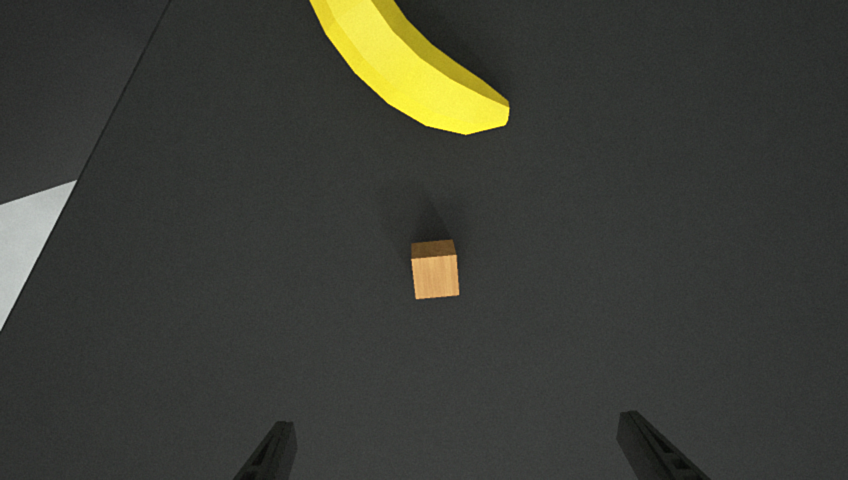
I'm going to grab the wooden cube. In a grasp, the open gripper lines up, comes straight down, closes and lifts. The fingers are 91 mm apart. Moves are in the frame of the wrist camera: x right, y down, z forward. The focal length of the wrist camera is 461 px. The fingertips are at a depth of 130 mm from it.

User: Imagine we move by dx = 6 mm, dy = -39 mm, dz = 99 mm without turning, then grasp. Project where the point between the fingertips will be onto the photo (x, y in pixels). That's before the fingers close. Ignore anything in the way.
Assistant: [455, 269]

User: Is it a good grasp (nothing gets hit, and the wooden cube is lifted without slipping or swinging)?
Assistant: Yes.

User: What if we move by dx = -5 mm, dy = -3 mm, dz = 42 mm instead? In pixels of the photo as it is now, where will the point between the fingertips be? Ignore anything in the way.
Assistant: [436, 376]

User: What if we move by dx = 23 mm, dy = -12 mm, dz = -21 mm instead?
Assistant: [563, 416]
